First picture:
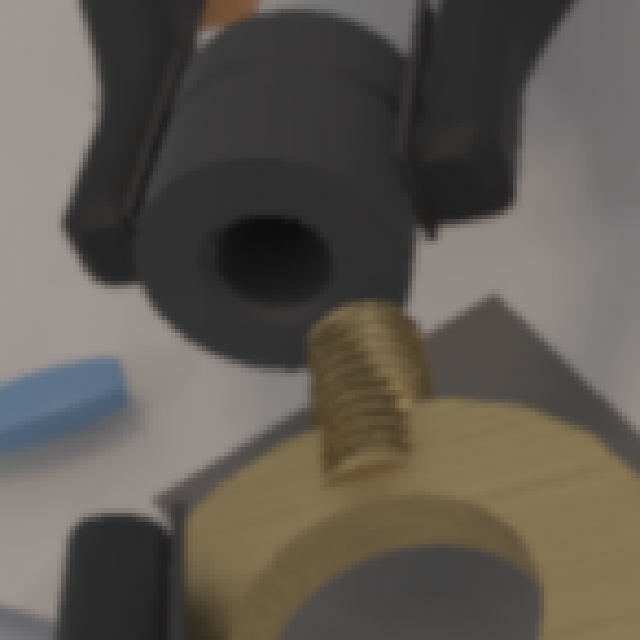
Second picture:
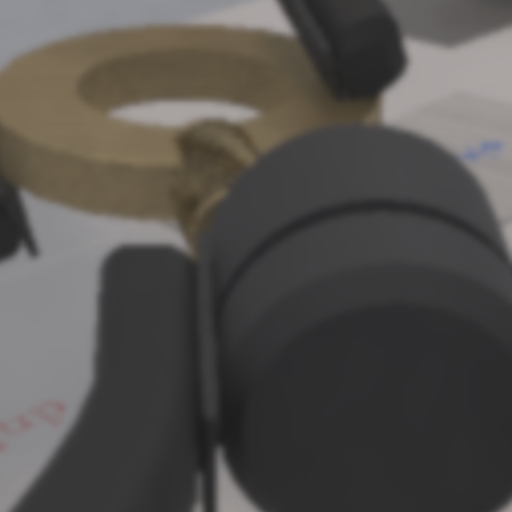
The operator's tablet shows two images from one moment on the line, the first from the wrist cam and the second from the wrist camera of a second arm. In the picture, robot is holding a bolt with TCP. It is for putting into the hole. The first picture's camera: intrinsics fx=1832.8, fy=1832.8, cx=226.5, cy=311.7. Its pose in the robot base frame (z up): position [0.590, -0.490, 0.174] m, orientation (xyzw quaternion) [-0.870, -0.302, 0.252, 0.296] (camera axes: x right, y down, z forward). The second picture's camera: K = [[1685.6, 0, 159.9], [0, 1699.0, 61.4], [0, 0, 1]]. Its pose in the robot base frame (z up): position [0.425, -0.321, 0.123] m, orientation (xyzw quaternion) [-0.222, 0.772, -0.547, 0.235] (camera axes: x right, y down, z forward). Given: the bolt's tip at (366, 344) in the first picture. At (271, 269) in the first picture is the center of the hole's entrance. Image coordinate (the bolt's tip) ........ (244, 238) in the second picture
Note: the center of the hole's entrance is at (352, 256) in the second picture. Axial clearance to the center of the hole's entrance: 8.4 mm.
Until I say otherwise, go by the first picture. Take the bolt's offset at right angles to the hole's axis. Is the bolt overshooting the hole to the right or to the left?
right
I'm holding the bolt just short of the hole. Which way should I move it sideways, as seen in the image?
Left.
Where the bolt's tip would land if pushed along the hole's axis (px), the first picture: (376, 277)
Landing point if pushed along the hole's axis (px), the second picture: (248, 287)
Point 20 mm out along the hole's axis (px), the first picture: (235, 437)
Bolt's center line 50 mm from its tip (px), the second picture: (155, 51)
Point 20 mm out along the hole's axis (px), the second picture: (330, 149)
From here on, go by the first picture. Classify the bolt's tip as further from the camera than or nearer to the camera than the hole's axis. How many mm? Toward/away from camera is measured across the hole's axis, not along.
Nearer, 1.3 mm
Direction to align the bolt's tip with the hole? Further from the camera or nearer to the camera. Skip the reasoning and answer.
Further
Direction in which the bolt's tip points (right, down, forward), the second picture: [0.16, 0.33, -0.93]
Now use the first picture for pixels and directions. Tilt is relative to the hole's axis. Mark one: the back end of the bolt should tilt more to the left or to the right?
left
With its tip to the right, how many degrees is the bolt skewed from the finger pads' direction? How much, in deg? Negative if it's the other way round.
0
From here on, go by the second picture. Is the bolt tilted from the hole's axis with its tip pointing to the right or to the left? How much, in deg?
Right, 9°
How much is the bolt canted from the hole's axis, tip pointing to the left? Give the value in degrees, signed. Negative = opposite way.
-9
